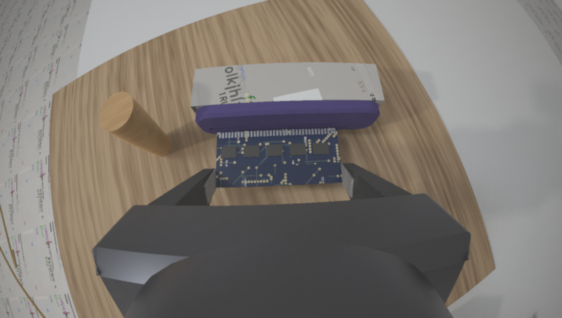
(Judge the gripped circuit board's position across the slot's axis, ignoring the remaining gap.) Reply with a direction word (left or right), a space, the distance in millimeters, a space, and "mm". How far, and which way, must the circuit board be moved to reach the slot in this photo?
left 5 mm
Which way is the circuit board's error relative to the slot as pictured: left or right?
Right
